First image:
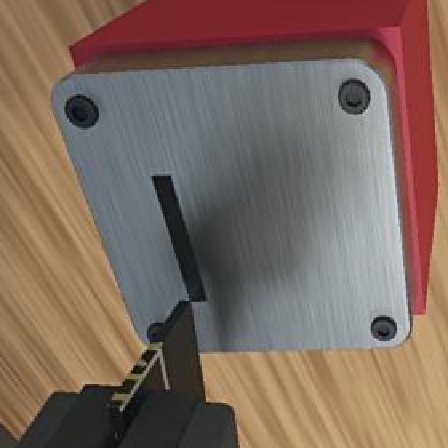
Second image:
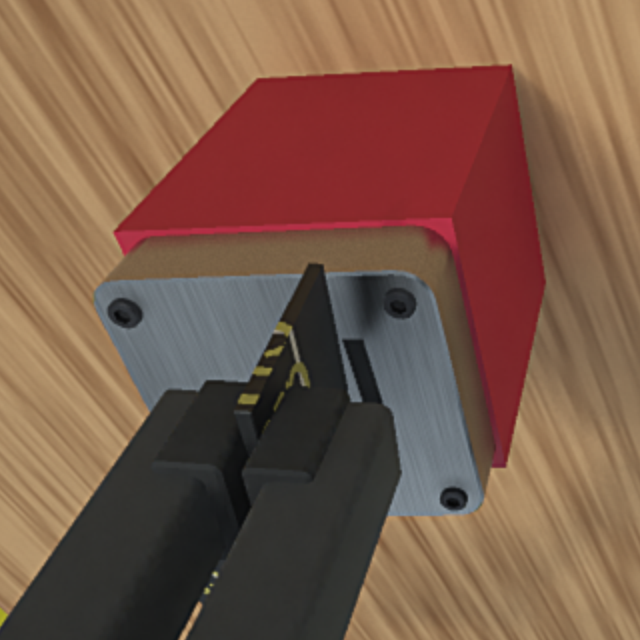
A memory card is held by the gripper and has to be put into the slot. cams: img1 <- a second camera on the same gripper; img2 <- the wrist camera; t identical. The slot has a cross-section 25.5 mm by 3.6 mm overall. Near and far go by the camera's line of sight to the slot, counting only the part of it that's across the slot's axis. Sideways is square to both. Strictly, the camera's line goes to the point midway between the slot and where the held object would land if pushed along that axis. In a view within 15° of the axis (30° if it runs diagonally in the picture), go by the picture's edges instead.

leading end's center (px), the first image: (194, 354)
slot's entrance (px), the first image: (180, 242)
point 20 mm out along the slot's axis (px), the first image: (142, 299)
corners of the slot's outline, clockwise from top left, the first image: (150, 175), (170, 174), (207, 301), (190, 302)
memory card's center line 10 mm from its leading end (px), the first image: (176, 384)
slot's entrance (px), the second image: (371, 398)
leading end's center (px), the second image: (330, 329)
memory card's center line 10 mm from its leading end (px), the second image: (311, 371)
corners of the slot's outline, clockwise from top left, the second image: (341, 339), (362, 338), (399, 452), (379, 453)
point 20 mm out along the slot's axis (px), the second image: (338, 481)
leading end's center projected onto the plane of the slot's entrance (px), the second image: (343, 301)
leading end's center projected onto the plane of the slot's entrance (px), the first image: (205, 333)

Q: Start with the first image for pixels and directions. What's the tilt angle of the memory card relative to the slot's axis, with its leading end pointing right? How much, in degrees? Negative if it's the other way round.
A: 2

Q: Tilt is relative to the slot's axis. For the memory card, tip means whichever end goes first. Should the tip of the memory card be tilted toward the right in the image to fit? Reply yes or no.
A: no

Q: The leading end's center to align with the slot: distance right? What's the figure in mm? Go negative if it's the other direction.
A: -12

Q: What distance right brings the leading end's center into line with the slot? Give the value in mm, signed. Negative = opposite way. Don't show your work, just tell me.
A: -12

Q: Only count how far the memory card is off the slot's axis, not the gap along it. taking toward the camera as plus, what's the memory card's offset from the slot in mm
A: -16 mm

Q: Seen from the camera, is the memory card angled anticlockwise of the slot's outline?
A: No

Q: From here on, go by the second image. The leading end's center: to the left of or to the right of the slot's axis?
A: left
